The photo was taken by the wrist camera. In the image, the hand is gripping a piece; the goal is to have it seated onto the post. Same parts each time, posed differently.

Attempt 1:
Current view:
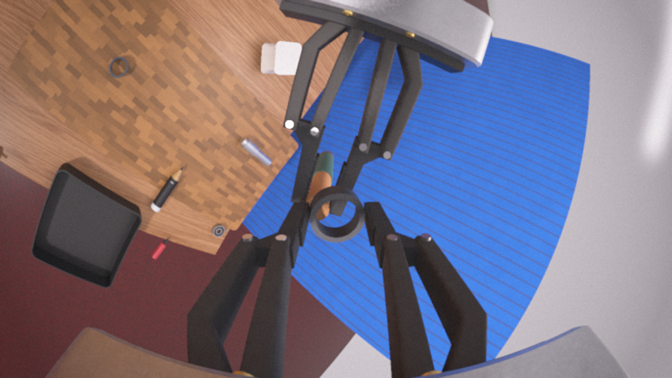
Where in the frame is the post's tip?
x=316, y=209
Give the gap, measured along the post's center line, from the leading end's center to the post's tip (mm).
2.3

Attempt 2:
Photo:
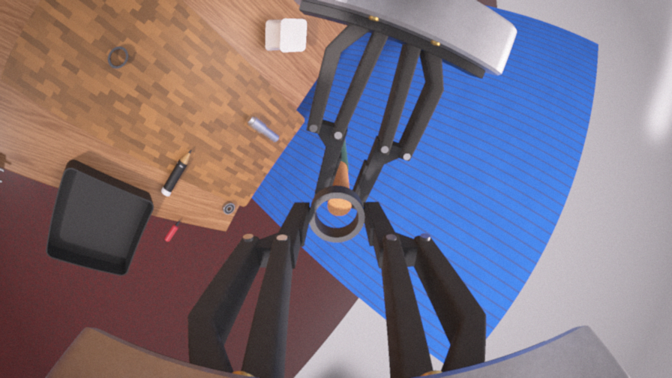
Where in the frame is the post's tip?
x=339, y=206
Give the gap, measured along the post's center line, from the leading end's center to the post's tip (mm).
12.2

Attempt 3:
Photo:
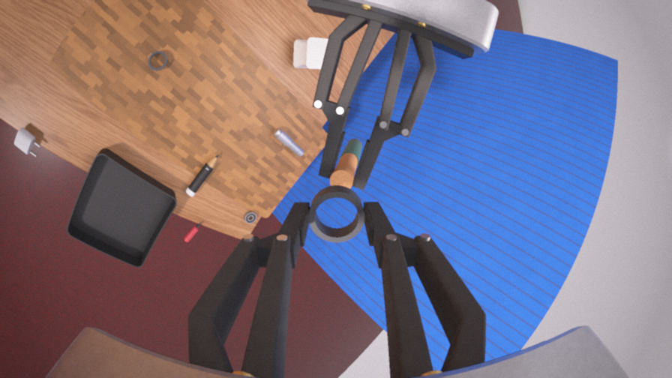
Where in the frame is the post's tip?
x=341, y=181
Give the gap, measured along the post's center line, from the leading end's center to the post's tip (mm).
24.2

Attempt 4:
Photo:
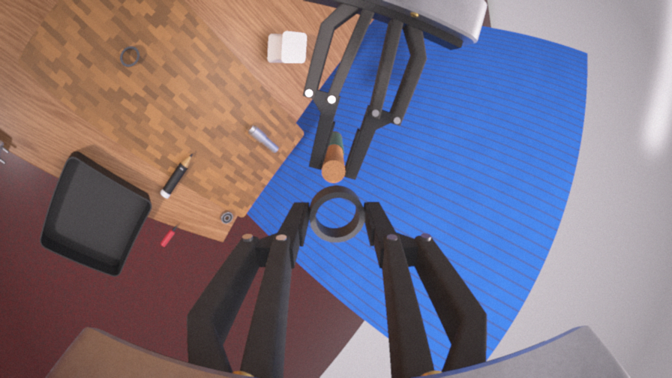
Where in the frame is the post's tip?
x=333, y=171
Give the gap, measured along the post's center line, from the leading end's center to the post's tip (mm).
22.6

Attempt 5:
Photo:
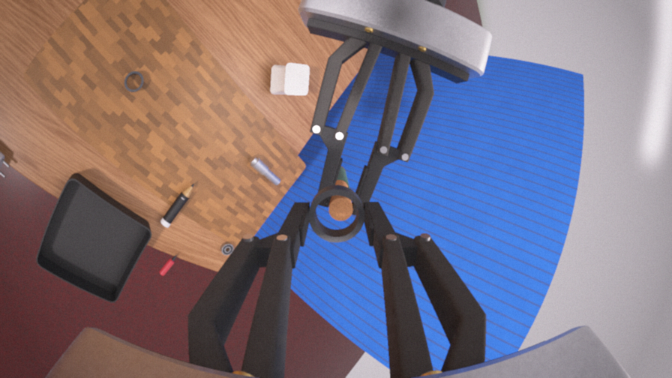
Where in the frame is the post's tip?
x=340, y=209
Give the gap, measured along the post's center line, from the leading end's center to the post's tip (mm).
11.8

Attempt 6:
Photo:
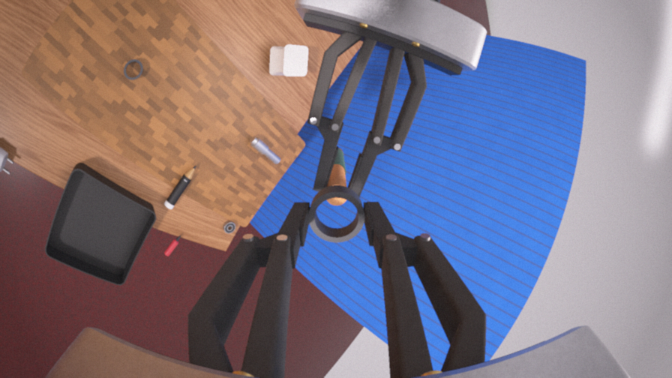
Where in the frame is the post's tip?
x=336, y=195
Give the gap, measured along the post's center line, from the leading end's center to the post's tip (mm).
26.3

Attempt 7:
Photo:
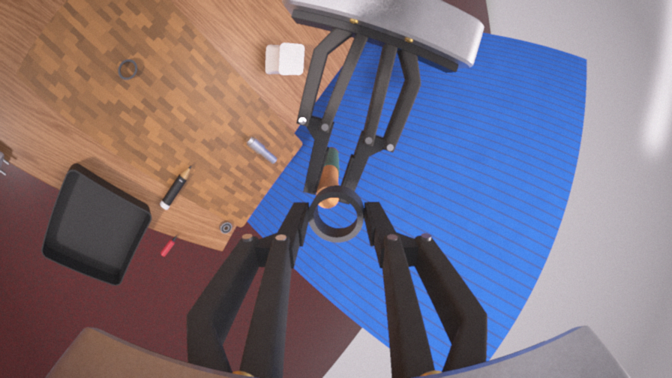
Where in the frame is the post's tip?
x=327, y=197
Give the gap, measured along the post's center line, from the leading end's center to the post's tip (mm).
20.2
